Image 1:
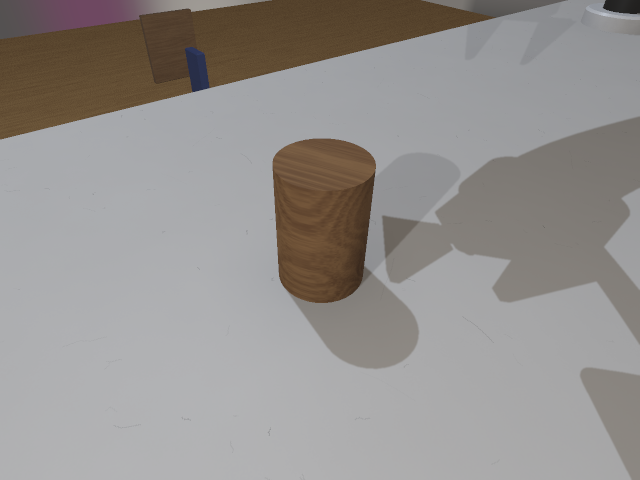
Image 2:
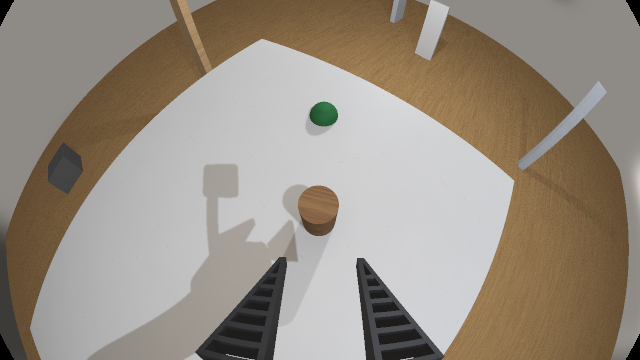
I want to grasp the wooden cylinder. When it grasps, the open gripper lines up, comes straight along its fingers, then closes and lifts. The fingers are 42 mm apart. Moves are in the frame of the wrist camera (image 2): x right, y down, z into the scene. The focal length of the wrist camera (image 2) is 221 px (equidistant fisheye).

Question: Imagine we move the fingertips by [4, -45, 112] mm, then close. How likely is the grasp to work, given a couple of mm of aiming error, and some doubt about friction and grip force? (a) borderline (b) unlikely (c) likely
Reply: b
